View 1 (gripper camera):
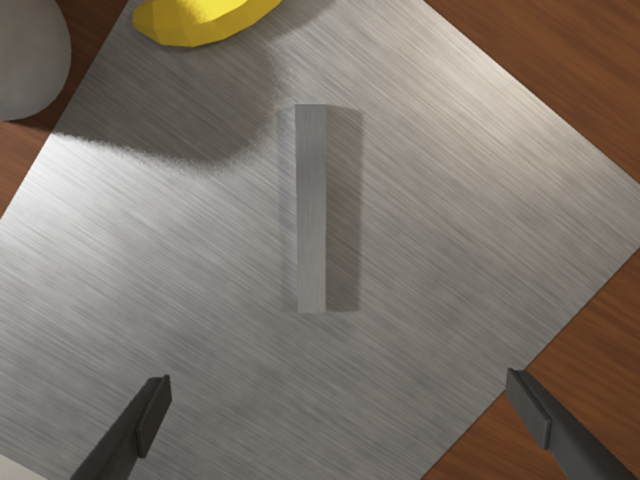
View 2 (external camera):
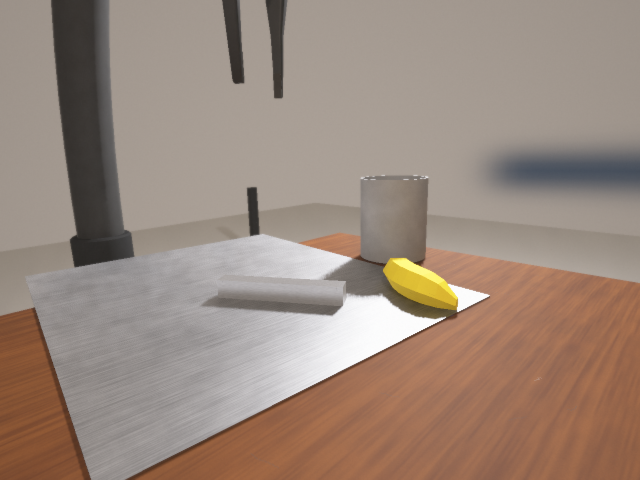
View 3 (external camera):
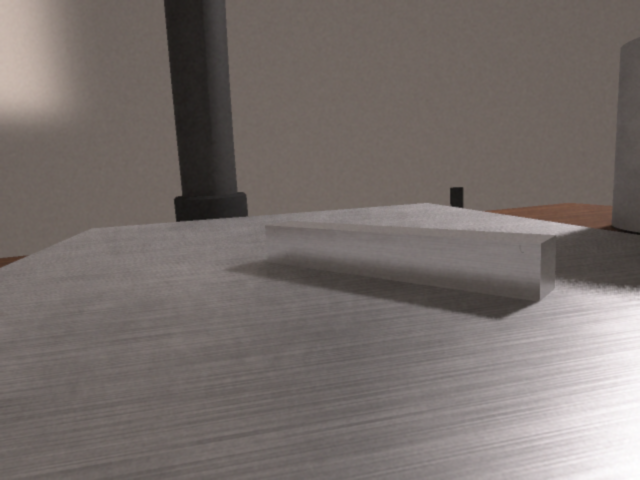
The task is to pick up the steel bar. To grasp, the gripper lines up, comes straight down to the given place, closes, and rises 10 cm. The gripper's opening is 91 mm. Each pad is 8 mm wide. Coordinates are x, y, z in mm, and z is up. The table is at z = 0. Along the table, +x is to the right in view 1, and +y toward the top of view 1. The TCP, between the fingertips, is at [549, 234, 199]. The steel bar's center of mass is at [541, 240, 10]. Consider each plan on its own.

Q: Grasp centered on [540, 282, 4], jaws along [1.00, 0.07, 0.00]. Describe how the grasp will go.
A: It's held firmly, and lifts cleanly.

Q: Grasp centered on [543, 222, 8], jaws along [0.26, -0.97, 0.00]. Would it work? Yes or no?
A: No

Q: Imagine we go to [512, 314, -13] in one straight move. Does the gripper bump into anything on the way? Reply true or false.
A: true

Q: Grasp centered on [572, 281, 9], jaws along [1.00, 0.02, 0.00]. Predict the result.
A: It swings in the fingers, since they grip too far from its center of mass.
